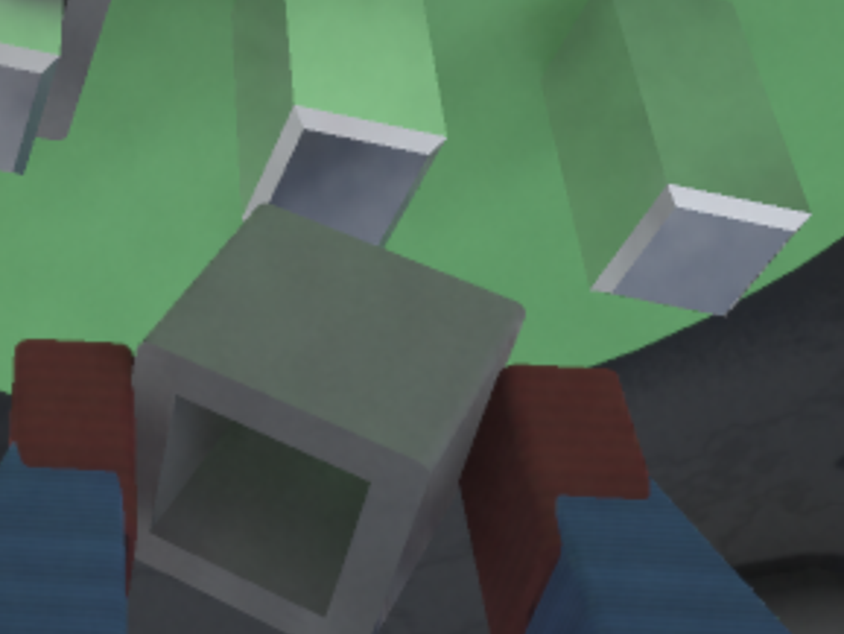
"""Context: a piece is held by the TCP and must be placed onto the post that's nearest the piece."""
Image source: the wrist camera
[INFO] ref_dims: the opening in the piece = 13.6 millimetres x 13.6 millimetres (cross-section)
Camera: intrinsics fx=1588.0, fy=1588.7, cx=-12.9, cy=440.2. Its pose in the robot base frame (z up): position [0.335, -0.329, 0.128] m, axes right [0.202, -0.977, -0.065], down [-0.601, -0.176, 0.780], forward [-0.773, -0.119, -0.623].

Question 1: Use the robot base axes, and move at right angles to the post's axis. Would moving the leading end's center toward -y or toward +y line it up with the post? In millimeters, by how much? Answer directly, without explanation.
+y, 1.6 mm
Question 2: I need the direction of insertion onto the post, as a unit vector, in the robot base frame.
[0.00, 0.00, -1.00]
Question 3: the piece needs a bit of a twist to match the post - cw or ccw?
cw
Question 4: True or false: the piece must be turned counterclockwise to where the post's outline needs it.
False
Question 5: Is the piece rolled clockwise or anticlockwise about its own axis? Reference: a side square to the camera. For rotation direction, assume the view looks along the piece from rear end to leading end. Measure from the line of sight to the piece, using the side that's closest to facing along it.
Anticlockwise
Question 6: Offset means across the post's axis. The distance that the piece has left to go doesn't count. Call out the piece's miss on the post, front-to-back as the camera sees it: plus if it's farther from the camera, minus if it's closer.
+3.8 mm
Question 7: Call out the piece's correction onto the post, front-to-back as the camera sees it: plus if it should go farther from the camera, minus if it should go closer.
-3.8 mm
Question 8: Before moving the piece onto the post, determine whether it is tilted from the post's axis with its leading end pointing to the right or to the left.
Right
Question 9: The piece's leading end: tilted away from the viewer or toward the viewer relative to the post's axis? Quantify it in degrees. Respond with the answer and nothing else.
Away, 15°
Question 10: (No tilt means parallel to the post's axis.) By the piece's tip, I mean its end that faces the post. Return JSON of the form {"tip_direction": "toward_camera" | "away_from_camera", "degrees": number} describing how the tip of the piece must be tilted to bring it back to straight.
{"tip_direction": "toward_camera", "degrees": 15}
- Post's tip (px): [342, 189]
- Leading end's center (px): [358, 356]
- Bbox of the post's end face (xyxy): [259, 128, 429, 246]
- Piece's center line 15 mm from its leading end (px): [274, 478]
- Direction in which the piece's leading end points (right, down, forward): [0.53, -0.58, 0.62]
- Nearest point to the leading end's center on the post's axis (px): [356, 321]
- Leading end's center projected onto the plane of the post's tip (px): [344, 224]
